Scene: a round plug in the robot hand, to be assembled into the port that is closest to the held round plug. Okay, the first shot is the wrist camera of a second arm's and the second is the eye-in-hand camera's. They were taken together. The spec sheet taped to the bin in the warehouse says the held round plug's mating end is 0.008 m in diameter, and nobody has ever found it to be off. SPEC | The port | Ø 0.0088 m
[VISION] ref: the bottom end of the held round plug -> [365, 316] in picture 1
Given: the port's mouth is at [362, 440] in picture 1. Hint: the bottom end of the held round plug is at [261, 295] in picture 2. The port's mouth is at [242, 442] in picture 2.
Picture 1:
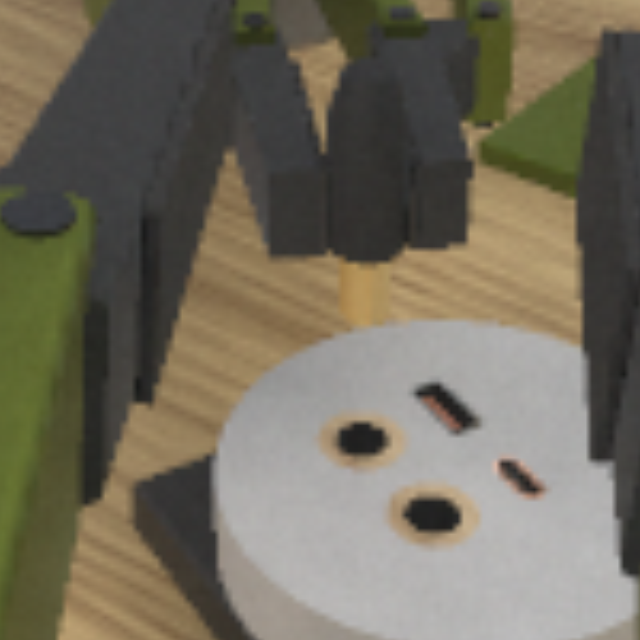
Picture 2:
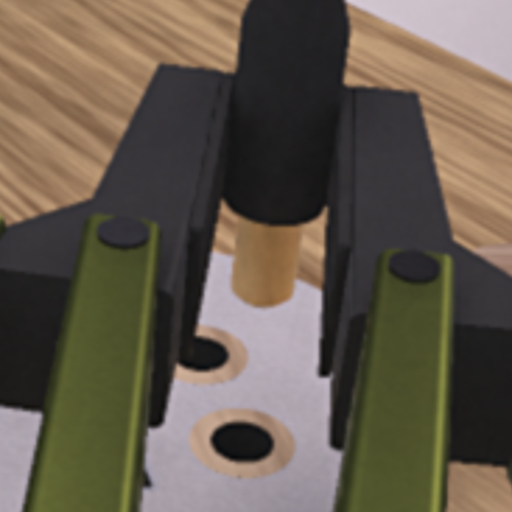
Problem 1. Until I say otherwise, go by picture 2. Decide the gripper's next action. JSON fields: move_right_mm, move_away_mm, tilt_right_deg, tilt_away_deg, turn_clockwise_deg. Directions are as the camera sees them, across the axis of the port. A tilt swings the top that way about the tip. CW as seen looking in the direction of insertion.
{"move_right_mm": 0.0, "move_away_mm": 0.2, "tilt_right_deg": 0, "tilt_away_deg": 0, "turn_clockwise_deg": 0}
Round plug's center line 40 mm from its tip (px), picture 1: [369, 93]
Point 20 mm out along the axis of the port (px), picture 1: [364, 340]
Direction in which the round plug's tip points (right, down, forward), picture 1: [0.01, 0.88, 0.48]
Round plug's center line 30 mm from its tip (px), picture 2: [289, 78]
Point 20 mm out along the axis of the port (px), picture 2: [257, 324]
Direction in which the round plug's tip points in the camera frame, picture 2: [-0.08, 0.89, 0.45]
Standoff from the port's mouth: 24.7 mm
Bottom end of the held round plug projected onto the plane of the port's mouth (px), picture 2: [242, 443]
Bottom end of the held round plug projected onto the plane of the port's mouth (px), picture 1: [361, 439]
